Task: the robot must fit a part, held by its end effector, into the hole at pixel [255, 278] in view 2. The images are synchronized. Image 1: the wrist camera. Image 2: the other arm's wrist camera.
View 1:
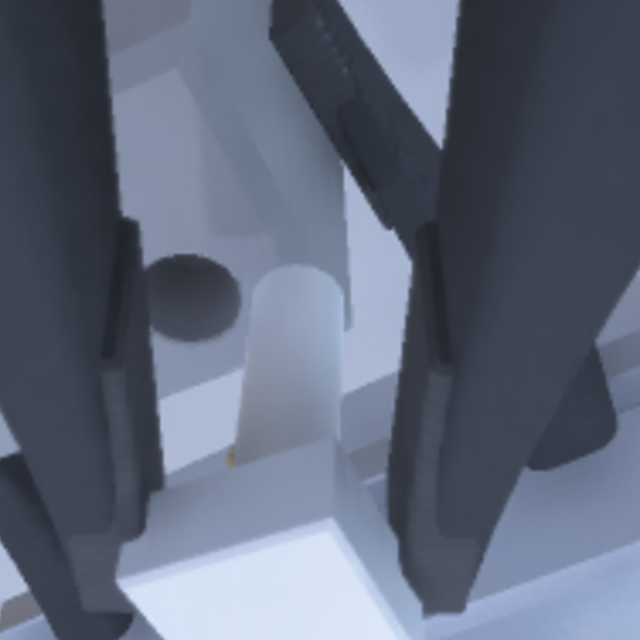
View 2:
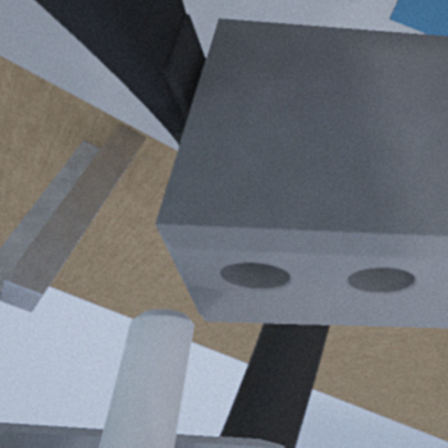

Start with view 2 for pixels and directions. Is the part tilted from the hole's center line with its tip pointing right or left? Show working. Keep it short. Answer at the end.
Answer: Tip at (164, 316)
10 mm back along its center line: (146, 402)
If it were straight, that would be at (142, 401)
The difference has a component of 4.5 px right
At about 8.88 px/mm, that's 4.5 / 8.88 = 0.5 mm
Its rear end leans asin(0.5 / 10) = 3° that way, so its tip points left
Final answer: Left

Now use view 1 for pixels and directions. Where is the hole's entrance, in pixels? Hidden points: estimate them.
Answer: (187, 301)

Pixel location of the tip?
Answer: (298, 296)

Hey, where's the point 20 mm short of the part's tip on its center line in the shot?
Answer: (287, 452)

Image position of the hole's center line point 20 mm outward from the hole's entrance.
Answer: (174, 446)

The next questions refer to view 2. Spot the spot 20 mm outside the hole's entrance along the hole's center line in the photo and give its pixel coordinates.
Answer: (230, 446)

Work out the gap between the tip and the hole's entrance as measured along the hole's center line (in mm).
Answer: 5.7 mm

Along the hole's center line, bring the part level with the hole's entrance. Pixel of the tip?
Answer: (175, 274)

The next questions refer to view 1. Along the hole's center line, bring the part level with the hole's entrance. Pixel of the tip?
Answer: (298, 259)

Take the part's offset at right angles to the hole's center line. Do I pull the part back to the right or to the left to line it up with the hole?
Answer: left
